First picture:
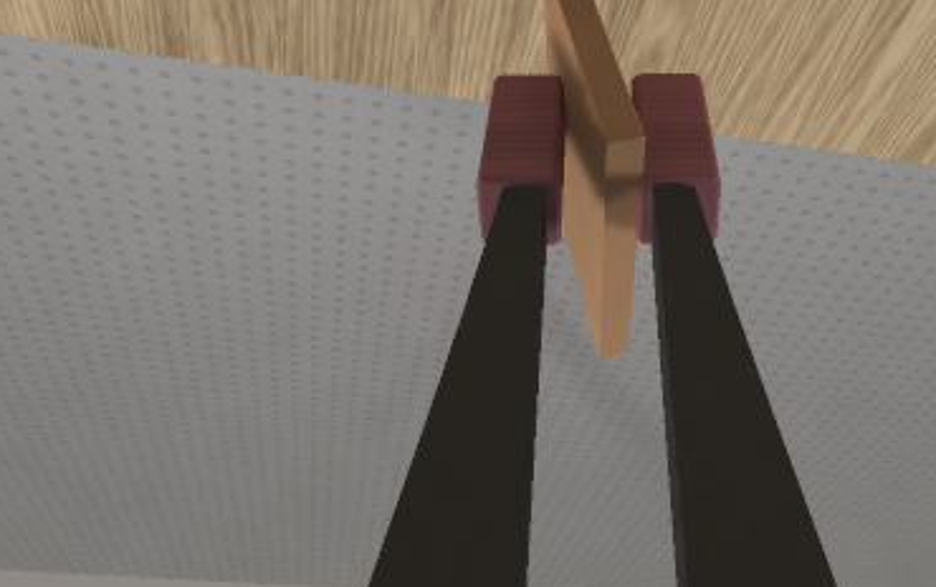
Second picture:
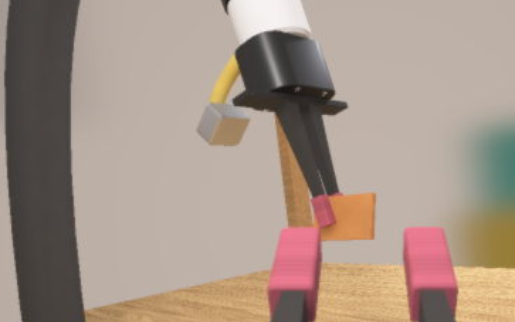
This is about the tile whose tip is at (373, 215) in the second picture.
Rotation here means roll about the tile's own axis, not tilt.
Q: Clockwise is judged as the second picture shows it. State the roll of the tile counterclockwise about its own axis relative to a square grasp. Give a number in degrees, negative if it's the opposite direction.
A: -14
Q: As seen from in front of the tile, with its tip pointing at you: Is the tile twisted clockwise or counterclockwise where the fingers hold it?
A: Clockwise
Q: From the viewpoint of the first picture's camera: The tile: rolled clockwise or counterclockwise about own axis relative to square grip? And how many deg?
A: Counterclockwise, 14 degrees
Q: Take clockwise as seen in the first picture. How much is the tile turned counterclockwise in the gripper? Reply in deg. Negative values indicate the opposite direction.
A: 14
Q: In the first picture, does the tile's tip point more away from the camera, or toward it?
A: Away
